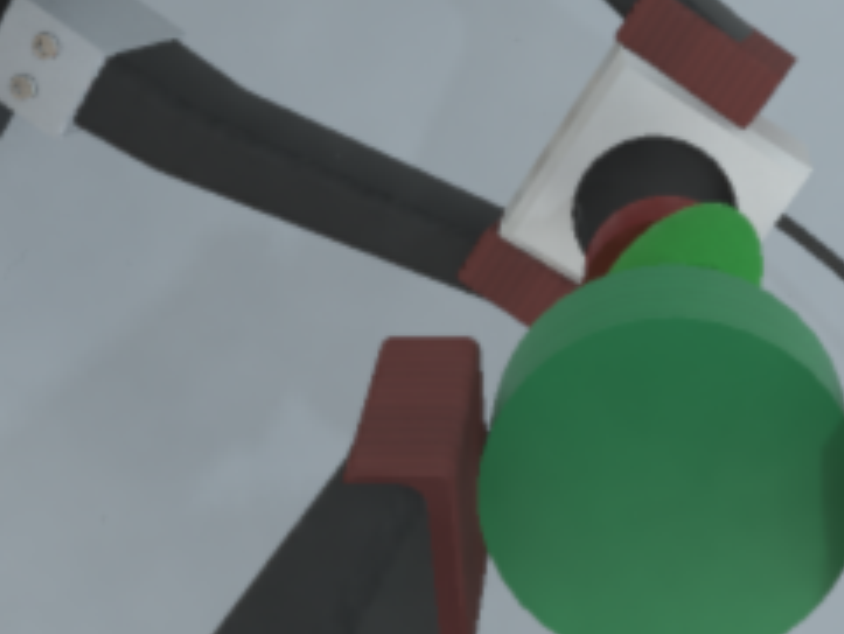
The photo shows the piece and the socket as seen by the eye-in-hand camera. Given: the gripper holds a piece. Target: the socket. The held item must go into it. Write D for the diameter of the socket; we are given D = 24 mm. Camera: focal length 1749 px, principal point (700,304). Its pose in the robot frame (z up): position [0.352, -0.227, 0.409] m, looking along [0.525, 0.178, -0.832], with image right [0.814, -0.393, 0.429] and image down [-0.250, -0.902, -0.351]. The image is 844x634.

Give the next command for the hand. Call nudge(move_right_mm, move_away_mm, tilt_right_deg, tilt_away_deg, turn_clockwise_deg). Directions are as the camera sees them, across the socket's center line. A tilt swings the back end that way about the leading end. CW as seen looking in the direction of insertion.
nudge(-1.9, 1.0, 0, 2, 0)
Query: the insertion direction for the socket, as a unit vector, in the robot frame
[0.57, 0.50, -0.65]
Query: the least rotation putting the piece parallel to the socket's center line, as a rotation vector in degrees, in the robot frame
[2, -1, 1]
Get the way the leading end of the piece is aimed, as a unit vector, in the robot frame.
[0.56, 0.48, -0.68]
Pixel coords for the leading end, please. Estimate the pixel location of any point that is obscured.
(666,274)
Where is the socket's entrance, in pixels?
(655,216)
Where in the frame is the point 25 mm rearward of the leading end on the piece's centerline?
(668,336)
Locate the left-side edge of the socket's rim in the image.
(577,214)
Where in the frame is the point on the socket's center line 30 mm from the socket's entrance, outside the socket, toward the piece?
(653,284)
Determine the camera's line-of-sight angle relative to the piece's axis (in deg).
18
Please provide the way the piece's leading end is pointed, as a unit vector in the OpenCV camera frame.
[-0.02, -0.33, 0.94]
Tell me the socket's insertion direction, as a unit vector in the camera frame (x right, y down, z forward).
[-0.02, -0.37, 0.93]
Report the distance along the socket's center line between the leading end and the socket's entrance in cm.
2.85 cm
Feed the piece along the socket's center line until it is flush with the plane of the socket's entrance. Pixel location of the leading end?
(667,210)
